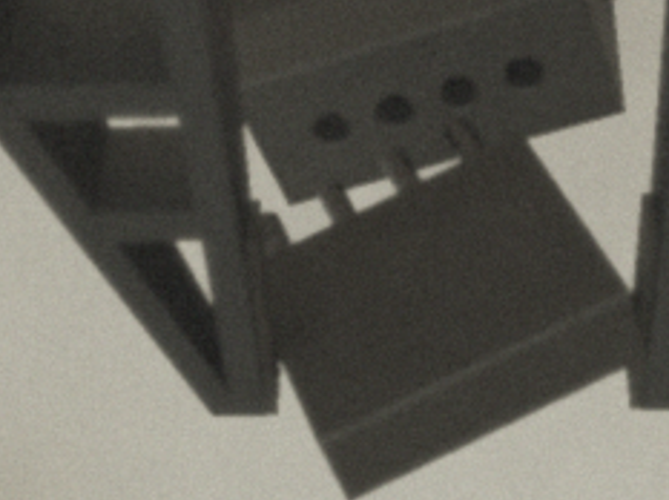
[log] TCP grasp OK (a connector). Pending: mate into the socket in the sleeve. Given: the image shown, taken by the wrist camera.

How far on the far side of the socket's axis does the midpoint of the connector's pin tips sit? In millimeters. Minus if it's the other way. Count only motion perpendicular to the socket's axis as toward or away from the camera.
-0.5

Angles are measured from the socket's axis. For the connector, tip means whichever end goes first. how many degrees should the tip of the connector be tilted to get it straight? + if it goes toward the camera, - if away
+7°

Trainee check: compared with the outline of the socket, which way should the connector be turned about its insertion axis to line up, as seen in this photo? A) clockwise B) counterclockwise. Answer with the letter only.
B

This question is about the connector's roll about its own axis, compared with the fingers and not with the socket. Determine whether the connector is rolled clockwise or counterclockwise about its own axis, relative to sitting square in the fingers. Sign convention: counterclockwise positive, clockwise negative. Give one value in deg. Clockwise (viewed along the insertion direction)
17
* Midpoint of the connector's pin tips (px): (362, 176)
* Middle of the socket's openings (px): (426, 103)
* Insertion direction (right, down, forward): [0.00, -0.80, 0.60]
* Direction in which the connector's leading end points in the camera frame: [-0.32, -0.68, 0.66]
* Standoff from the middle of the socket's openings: 8.9 mm
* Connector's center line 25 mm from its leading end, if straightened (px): (355, 438)
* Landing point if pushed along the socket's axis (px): (364, 96)
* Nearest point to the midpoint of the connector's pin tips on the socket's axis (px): (427, 182)
